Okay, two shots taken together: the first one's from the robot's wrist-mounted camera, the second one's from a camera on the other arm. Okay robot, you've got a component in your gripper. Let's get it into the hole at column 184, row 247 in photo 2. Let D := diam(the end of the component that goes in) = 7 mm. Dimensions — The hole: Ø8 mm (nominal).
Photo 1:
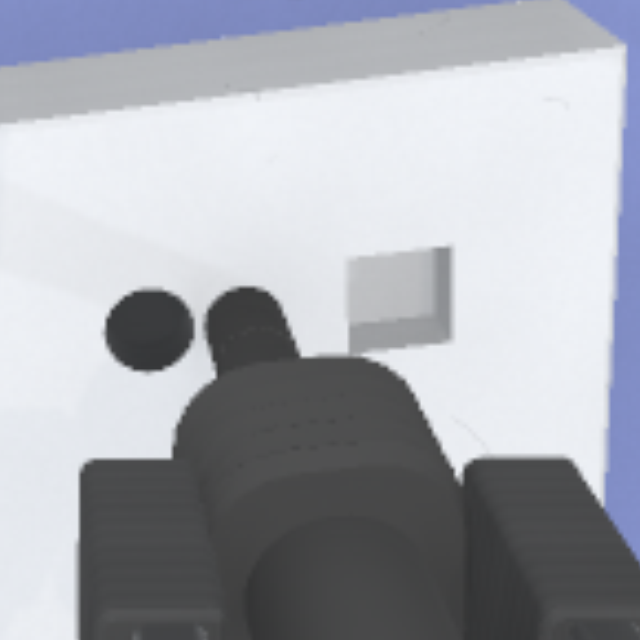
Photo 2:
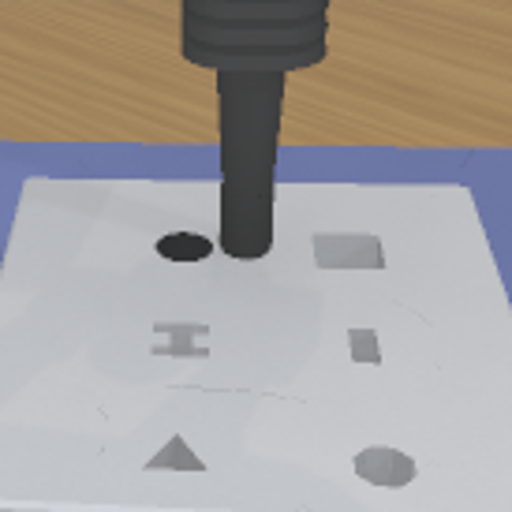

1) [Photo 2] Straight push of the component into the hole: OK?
Not yet. Shift the component 8.2 mm left. Then guide it straight in.
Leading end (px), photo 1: [243, 322]
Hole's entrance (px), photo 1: [149, 330]
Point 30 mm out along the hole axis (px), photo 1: [184, 494]
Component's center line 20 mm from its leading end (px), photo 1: [278, 423]
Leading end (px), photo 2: [245, 246]
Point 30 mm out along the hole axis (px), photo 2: [186, 43]
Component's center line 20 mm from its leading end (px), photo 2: [249, 113]
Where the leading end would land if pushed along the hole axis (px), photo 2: [245, 249]
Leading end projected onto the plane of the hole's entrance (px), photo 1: [243, 321]
